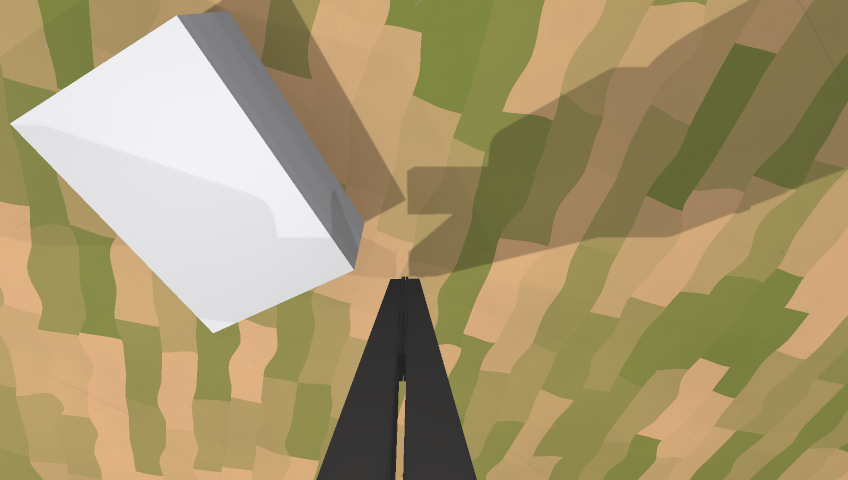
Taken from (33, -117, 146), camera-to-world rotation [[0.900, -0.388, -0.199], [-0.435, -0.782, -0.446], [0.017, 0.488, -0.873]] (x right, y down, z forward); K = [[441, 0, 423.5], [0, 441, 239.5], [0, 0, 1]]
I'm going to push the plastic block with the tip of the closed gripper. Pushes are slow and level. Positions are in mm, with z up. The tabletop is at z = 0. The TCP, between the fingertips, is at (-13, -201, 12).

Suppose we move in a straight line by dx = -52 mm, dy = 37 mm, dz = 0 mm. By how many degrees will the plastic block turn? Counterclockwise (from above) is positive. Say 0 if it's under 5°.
-27

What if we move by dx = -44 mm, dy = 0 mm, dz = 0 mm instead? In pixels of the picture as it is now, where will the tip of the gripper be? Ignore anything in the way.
(305, 330)
